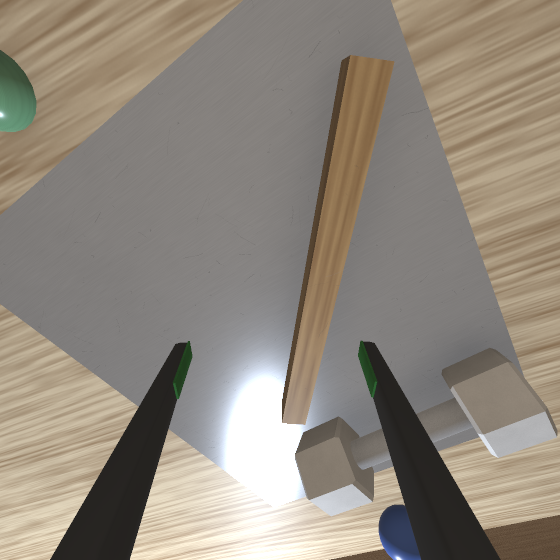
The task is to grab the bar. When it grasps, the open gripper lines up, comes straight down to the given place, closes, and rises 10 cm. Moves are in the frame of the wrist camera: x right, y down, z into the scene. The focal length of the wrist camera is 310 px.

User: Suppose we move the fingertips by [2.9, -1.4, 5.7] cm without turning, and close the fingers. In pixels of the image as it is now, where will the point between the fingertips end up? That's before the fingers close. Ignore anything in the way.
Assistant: [323, 306]

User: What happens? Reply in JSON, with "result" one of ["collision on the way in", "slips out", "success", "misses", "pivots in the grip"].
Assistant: {"result": "misses"}

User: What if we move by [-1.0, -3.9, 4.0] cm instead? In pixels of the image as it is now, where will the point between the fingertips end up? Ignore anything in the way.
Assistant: [258, 265]

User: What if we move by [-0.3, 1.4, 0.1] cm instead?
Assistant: [269, 377]

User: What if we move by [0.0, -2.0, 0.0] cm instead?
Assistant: [275, 304]

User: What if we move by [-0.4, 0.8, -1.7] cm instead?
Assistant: [265, 376]
